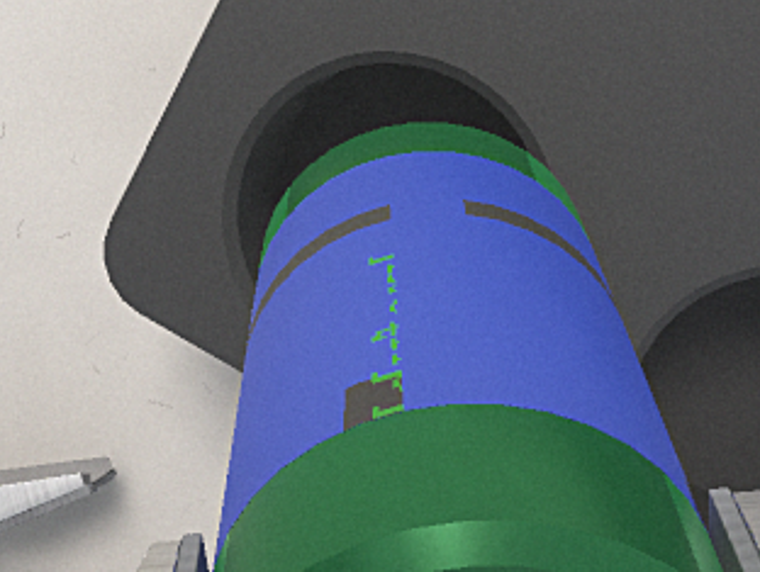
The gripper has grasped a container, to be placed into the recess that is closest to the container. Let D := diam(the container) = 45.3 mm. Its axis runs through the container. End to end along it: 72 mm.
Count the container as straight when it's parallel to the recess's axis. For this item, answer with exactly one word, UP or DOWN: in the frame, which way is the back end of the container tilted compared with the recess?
DOWN

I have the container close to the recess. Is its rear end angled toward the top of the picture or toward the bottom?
Bottom

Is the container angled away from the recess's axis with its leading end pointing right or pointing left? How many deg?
8° left

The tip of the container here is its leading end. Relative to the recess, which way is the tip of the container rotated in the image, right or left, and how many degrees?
Left, 8 degrees

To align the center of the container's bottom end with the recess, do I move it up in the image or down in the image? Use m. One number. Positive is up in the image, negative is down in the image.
0.003

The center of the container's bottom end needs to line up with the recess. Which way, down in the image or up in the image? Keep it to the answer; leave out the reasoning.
Up

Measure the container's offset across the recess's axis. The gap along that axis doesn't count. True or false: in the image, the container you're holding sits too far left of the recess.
False

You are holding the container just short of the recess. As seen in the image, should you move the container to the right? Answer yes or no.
No
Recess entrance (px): (386, 221)
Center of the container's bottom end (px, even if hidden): (423, 264)
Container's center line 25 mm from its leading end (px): (436, 380)
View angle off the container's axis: 32°
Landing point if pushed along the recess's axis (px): (431, 239)
